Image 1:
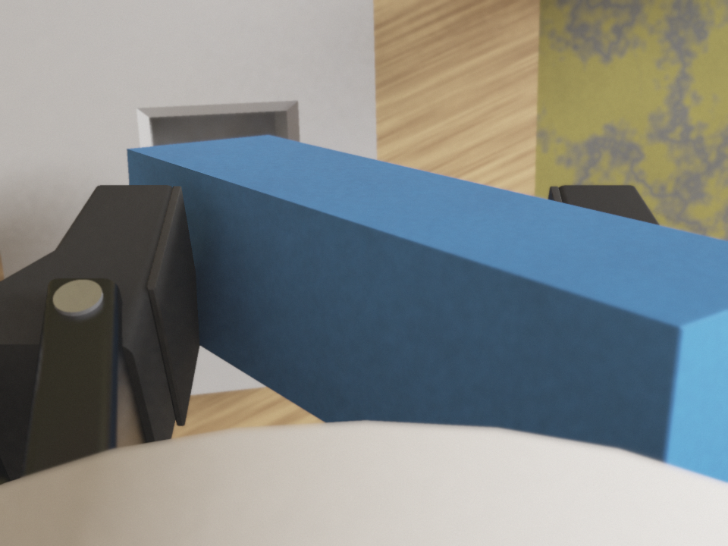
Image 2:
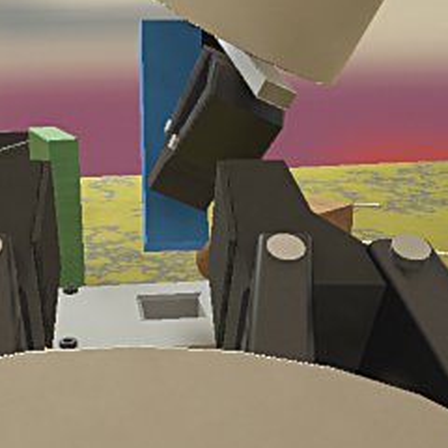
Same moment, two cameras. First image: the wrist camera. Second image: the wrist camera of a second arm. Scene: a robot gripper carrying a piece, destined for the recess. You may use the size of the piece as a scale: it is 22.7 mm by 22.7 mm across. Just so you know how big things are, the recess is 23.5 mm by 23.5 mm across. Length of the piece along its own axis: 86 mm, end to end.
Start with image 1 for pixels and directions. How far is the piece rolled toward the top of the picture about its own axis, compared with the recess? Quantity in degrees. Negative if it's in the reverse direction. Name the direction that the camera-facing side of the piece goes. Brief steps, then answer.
Across its tip, its midline runs from (200, 141) to (207, 291)
Matched to the recess, that would run from (198, 141) to (209, 291)
So it's rolled about 2° toward the top of the picture
=> +2
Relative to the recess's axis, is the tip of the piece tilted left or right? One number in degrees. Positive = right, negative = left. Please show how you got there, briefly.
Tip at (204, 218)
50 mm back along its center line: (434, 310)
If it were straight, that would be at (229, 328)
The difference has a component of 213.9 px right
At about 9.81 px/mm, that's 213.9 / 9.81 = 21.8 mm
Its tail end leans asin(21.8 / 50) = 26° that way, so its tip points left
=> -26
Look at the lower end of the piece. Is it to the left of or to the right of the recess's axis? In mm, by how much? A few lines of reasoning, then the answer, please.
Tip at (204, 218), recess at (224, 183)
Gap along the axis ≈ 25.4 mm
Pushed straight in, it lands at (197, 187)
Its miss has a component of 27.5 px left
Scale that way ≈ 5.84 px/mm
Offset = 27.5 / 5.84 = 4.7 mm
=> Left, 4.7 mm
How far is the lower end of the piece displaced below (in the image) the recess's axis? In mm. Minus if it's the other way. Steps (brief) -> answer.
Tip at (204, 218), recess at (224, 183)
Gap along the axis ≈ 25.4 mm
Pushed straight in, it lands at (197, 187)
Its miss has a component of 3.3 px toward the bottom of the picture
Scale that way ≈ 5.71 px/mm
Offset = 3.3 / 5.71 = 0.6 mm
=> +0.6
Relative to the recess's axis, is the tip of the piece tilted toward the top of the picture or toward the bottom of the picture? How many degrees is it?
Up, 1°
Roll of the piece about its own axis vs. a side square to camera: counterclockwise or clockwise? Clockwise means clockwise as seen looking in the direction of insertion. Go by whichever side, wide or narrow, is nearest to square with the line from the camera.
Counterclockwise
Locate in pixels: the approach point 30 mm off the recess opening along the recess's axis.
(238, 219)
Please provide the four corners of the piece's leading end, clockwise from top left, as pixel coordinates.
(126, 148), (268, 134), (270, 278), (136, 306)
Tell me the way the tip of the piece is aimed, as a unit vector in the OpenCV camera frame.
[-0.62, -0.24, 0.75]
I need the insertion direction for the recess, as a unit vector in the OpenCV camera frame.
[-0.21, -0.27, 0.94]
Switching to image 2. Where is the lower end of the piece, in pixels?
(175, 246)
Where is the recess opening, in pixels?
(173, 305)
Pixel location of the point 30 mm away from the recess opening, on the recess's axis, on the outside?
(172, 231)
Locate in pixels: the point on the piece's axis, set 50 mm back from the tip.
(171, 119)
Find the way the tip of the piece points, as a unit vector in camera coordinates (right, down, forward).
[0.02, 0.98, -0.19]
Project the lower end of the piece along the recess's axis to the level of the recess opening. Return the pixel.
(175, 310)
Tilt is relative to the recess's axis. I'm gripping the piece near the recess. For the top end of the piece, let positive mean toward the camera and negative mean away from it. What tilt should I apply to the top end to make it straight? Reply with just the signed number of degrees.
26
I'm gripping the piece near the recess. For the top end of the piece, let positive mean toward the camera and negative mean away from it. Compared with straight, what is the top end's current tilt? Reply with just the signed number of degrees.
-26
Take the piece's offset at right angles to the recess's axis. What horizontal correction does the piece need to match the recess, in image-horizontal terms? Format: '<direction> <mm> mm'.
left 1.0 mm
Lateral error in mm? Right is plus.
1.0 mm
